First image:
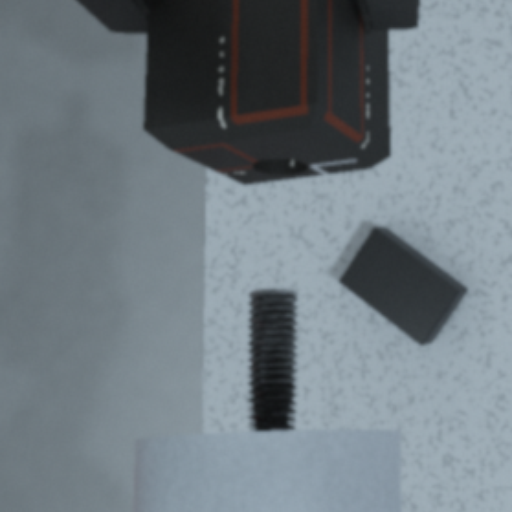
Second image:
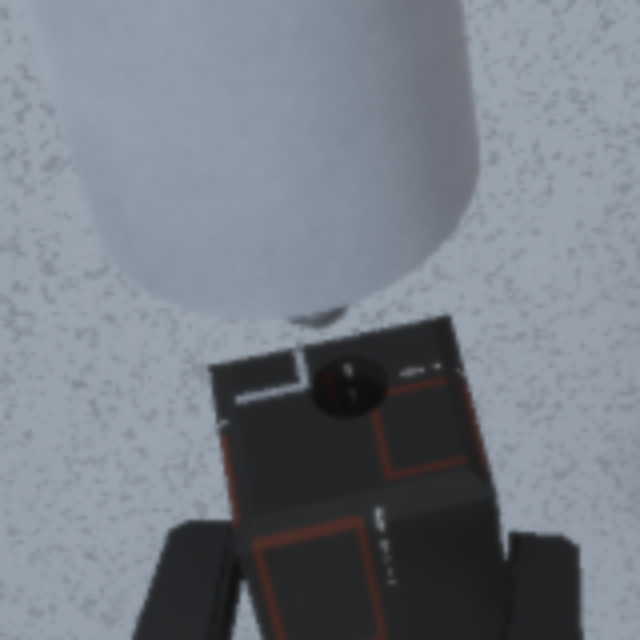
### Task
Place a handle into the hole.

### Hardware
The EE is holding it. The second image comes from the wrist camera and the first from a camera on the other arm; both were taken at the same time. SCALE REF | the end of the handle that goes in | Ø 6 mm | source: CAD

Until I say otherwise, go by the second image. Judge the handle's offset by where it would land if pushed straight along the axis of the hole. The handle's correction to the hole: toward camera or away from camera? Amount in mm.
Away from camera, 4.1 mm.

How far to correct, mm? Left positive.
-1.5 mm

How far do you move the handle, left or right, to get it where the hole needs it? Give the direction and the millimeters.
1.5 mm right
